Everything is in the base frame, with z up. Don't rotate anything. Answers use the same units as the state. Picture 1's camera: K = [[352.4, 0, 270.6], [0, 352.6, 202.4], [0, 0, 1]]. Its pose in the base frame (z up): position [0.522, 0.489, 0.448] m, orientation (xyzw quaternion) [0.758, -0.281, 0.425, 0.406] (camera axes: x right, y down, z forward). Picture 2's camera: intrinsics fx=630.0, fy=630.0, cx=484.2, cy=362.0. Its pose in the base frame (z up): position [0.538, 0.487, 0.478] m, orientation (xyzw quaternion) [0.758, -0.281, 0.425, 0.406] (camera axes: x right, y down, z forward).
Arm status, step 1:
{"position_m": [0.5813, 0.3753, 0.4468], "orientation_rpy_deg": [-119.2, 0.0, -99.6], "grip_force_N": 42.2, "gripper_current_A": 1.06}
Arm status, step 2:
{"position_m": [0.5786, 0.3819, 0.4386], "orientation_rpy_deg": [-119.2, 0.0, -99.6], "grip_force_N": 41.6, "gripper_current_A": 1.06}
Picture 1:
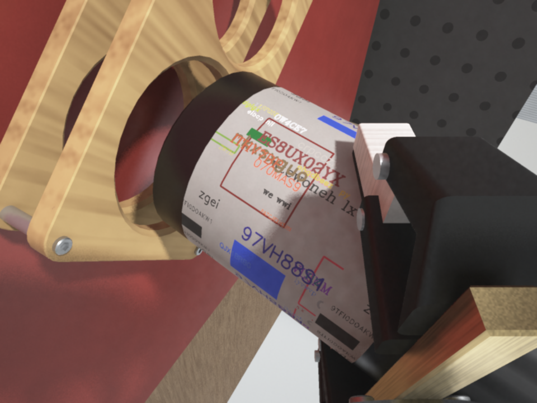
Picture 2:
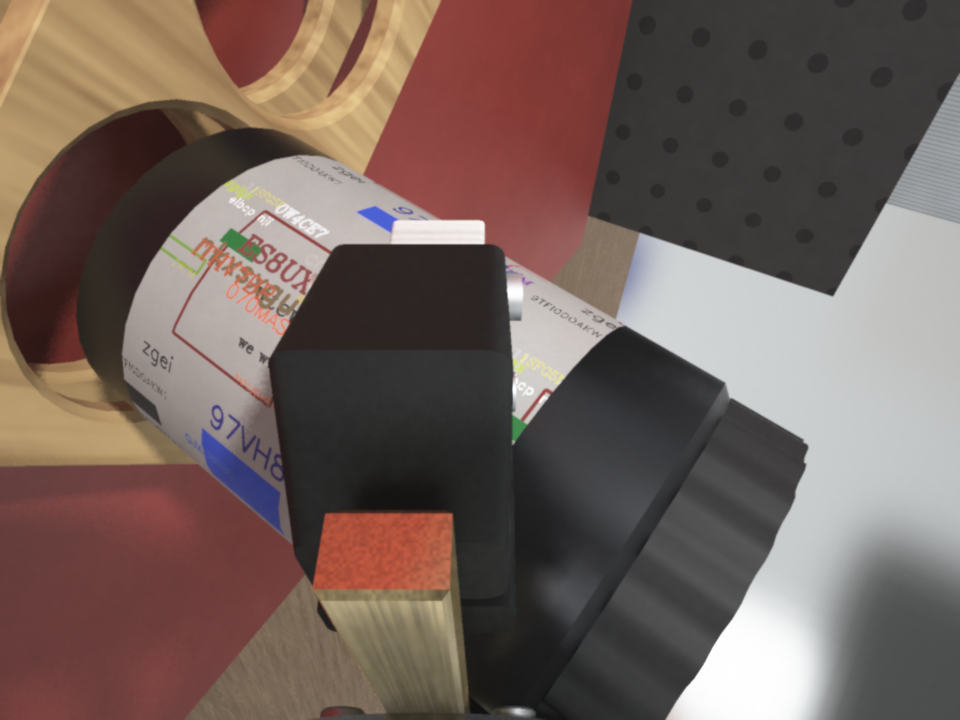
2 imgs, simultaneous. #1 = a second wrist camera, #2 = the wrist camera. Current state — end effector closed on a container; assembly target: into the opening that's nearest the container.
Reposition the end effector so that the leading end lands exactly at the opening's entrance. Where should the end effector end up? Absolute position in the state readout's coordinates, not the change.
[0.5743, 0.3815, 0.4288]

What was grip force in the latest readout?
41.6 N

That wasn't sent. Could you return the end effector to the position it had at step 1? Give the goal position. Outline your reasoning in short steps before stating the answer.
Now at [0.5786, 0.3819, 0.4386]
Move by [0.0027, -0.0066, 0.0082]
x: 0.5786 + 0.0027 = 0.5813
y: 0.3819 - 0.0066 = 0.3753
z: 0.4386 + 0.0082 = 0.4468
So: [0.5813, 0.3753, 0.4468]
